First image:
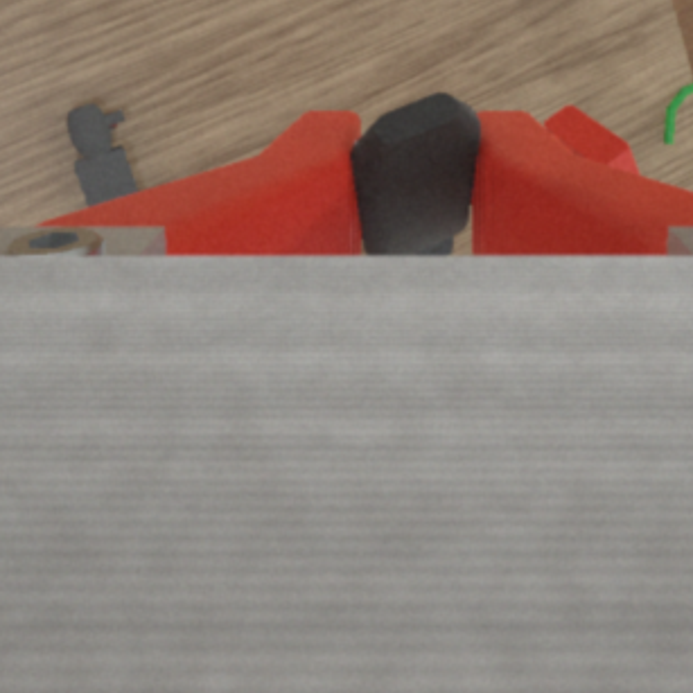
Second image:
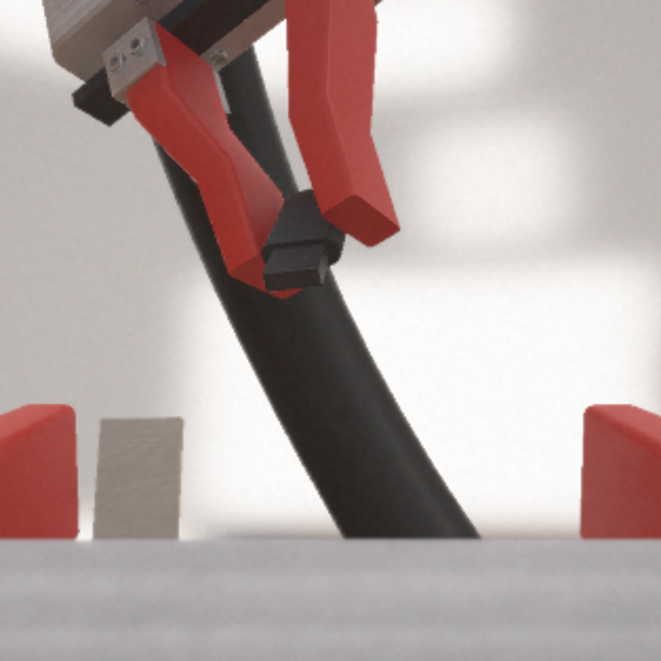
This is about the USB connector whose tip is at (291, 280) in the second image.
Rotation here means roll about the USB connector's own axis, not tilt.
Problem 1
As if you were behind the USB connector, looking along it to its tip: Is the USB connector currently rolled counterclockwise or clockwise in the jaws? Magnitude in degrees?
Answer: 25° counterclockwise
